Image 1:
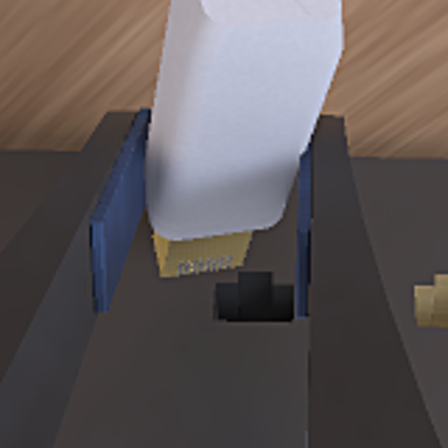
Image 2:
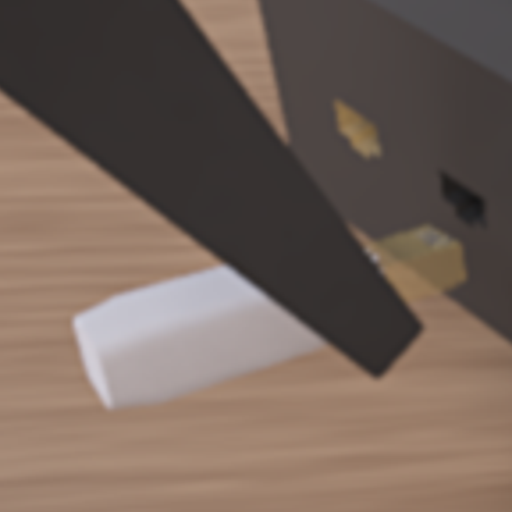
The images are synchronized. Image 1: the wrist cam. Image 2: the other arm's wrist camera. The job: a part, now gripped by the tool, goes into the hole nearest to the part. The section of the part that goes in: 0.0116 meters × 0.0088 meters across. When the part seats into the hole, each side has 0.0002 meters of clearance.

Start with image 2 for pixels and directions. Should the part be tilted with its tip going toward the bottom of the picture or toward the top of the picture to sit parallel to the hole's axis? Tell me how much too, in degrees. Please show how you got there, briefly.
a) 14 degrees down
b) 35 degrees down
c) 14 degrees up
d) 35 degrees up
Tip at (447, 252)
50 mm back along its center line: (134, 350)
If it were straight, that would be at (174, 424)
The difference has a component of 85.1 px toward the top of the picture
At about 7.08 px/mm, that's 85.1 / 7.08 = 12.0 mm
Its tail end leans asin(12.0 / 50) = 14° that way, so its tip points toward the bottom of the picture
Final answer: c

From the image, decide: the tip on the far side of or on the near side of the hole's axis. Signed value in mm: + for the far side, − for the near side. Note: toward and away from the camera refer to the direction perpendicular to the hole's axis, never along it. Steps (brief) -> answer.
Image 2: tip at (447, 252), hole at (462, 198)
Image 1: tip at (197, 252), hole at (253, 302)
Let g be the gap along the axis, d the offset away from image 2's camera, and s the offset downward in image 2
s ≈ 6.5 mm
In image 2 it looks 6.9 mm out along the axis: 0.88 g + 0.47 d - 0.01 s = 6.9
In image 1 it looks -7.8 mm across the axis (right is positive): 0.74 d - 0.68 s = -7.8
Solving: g = 10.4 mm, d = -4.6 mm
Final answer: -4.6

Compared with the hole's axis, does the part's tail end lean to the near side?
No

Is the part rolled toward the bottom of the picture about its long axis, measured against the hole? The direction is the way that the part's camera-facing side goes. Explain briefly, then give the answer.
Across its tip, its midline runs from (444, 228) to (450, 275)
Matched to the hole, that would run from (448, 231) to (446, 272)
So it's rolled about 18° toward the top of the picture
Final answer: No
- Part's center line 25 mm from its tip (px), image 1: (223, 153)
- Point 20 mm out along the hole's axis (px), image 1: (250, 214)
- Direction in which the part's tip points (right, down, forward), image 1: [-0.21, 0.62, 0.76]
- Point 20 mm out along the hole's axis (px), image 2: (371, 253)
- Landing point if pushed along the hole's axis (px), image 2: (493, 223)
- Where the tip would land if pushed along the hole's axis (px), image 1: (201, 295)

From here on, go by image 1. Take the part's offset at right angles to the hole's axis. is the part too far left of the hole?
yes
